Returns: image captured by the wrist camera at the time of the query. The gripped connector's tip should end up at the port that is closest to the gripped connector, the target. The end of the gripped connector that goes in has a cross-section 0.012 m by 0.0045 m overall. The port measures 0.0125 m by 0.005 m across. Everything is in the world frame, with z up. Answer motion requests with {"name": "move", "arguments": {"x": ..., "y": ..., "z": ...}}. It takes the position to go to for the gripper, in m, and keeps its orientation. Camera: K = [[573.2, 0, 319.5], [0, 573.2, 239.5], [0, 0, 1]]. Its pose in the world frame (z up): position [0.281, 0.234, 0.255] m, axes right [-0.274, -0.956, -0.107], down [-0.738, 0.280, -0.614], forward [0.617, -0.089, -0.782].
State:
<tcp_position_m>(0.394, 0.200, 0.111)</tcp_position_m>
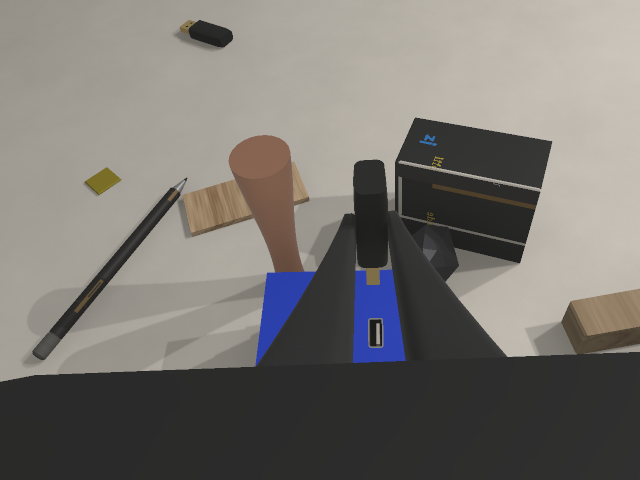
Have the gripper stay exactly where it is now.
{"name": "move", "arguments": {"x": 0.394, "y": 0.200, "z": 0.111}}
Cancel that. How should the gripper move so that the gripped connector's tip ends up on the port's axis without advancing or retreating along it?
{"name": "move", "arguments": {"x": 0.393, "y": 0.201, "z": 0.111}}
